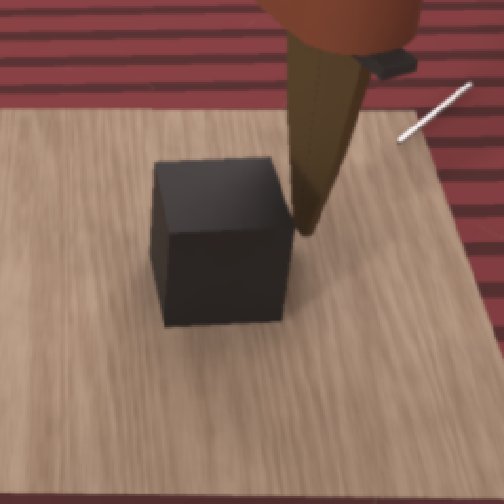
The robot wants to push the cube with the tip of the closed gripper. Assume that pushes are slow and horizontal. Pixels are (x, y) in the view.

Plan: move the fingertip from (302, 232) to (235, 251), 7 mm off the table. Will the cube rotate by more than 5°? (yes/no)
yes
